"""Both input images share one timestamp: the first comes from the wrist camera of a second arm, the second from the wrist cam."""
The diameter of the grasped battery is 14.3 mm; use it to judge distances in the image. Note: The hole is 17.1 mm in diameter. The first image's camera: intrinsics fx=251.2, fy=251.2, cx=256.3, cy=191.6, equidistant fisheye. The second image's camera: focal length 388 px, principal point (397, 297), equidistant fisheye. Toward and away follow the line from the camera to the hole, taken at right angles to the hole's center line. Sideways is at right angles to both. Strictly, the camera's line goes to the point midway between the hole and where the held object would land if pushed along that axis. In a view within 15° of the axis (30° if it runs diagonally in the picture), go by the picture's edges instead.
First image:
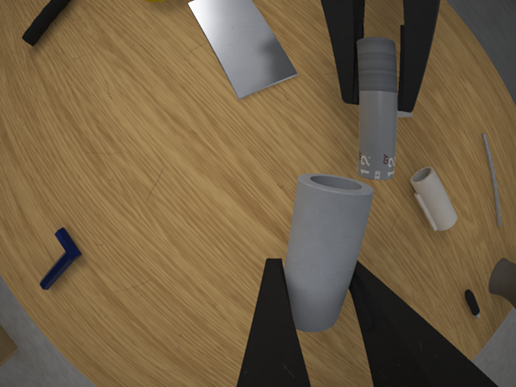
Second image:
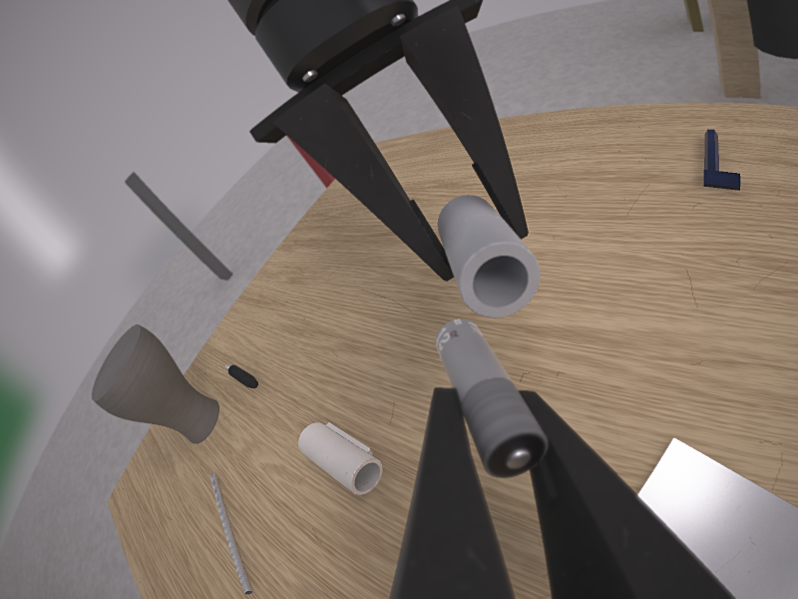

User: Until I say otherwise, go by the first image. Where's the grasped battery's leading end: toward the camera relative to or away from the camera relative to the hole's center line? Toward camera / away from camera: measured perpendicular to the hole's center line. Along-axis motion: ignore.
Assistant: Away

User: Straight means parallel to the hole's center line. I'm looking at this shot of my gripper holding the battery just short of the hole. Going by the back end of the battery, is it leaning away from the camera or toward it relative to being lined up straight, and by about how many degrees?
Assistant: Toward the camera, 5°

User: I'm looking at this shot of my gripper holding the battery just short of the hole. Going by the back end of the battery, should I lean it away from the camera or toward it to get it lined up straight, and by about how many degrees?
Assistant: Away from the camera, 5°

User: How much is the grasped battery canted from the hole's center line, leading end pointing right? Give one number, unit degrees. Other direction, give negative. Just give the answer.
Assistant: +6

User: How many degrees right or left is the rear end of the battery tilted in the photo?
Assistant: 6° left.
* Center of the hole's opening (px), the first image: (336, 182)
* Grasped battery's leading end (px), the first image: (375, 175)
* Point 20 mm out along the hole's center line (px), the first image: (344, 119)
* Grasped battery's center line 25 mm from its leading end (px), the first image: (378, 108)
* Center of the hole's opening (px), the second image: (501, 282)
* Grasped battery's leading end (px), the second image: (457, 339)
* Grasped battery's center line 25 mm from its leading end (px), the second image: (482, 387)
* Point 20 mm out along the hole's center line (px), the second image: (521, 318)
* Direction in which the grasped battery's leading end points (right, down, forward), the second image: [-0.12, -0.40, 0.91]
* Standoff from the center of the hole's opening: 1.9 mm
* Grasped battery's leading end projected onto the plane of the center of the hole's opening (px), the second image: (456, 335)
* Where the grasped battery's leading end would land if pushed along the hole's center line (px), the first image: (374, 180)

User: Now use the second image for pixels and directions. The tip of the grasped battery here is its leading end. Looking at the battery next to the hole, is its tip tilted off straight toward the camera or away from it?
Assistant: Its tip is tilted off away from the camera.

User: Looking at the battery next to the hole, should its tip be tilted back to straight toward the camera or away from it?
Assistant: Its tip should be tilted back toward the camera.
